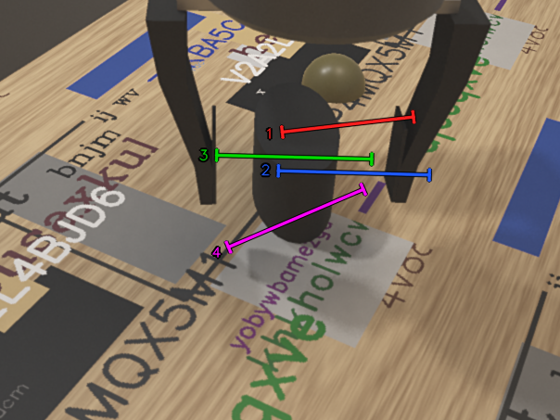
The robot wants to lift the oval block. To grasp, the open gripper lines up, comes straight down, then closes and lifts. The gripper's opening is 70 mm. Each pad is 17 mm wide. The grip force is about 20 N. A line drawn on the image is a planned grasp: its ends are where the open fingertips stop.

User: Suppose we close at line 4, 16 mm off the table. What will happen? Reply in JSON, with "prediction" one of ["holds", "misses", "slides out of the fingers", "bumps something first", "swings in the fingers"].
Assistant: {"prediction": "slides out of the fingers"}
